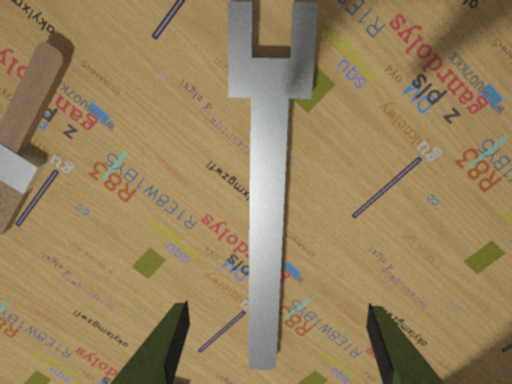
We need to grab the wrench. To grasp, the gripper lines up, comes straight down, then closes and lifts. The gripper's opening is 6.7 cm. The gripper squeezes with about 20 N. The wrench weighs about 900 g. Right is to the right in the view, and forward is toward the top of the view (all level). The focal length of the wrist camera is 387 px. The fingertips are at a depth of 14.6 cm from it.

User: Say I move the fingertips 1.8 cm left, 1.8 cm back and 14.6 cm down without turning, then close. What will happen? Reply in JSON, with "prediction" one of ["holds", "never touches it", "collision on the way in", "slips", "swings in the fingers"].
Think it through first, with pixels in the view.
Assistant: Open fingertips: (208, 199) and (297, 199)
Their height above the table: 0.5 cm
Way in: clear.
The fingers overlap it by 0.9 cm from their tips.
Width at the pads: 2.4 cm
Once gripped, the pads press on it head-on.
Weight: about 900 g
Center of mass: (267, 201), 0.0 cm horizontally from the middle of where it's gripped
The pads can hold that.
Answer: {"prediction": "holds"}
